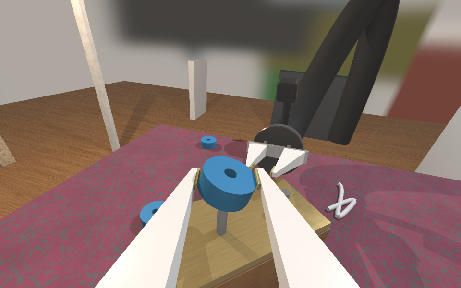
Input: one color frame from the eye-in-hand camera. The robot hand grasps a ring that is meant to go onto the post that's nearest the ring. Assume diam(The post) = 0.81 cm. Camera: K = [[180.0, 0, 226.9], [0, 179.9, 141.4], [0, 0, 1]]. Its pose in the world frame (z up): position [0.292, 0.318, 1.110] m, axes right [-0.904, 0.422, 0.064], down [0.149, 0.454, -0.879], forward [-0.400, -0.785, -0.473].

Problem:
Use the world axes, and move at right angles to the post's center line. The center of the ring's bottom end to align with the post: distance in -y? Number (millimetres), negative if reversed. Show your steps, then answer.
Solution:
Move right ≈ 0.3 mm, along [-0.89, 0.45, 0.00]
Move away from the camera ≈ -3.8 mm, along [-0.45, -0.89, 0.00]
y: 0.3 × 0.45 + -3.8 × -0.89 = 3.5 mm
Final answer: -3.5
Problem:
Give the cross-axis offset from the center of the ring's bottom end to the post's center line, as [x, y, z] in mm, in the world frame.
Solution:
[1.4, 3.5, 0.0]
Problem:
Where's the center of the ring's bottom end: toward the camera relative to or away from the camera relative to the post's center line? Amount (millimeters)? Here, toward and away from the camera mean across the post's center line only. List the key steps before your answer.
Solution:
Leading end at [223, 189], post at [222, 213]
Gap along the axis ≈ 19.9 mm
Pushed straight on, it lands at [222, 209]
Its miss has a component of 4.0 px away from the camera
Scale that way ≈ 1.06 px/mm
Offset = 4.0 / 1.06 = 3.8 mm
Final answer: away, 3.8 mm
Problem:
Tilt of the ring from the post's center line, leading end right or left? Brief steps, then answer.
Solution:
Leading end at [223, 189]
10 mm back along its center line: [228, 179]
If it were straight, that would be at [224, 179]
The difference has a component of 3.6 px right
At about 1.43 px/mm, that's 3.6 / 1.43 = 2.5 mm
Its top leans asin(2.5 / 10) = 14° that way, so its leading end points left
Final answer: left
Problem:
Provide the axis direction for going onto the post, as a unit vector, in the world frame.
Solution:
[0.00, 0.00, -1.00]
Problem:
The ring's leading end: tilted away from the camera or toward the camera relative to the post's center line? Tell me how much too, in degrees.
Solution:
toward, 1°
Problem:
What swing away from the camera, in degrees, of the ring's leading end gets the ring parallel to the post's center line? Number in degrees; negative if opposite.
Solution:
1
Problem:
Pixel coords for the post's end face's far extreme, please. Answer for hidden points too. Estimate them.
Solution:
[222, 208]
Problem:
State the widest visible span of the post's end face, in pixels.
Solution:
11 px
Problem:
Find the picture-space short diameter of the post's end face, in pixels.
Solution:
9 px
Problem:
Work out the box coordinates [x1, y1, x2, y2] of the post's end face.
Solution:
[217, 208, 227, 217]
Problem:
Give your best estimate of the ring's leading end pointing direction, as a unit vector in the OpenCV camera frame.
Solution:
[-0.31, 0.84, 0.45]
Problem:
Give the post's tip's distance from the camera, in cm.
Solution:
14.7 cm
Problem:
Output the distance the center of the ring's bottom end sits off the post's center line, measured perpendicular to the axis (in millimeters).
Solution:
3.8 mm
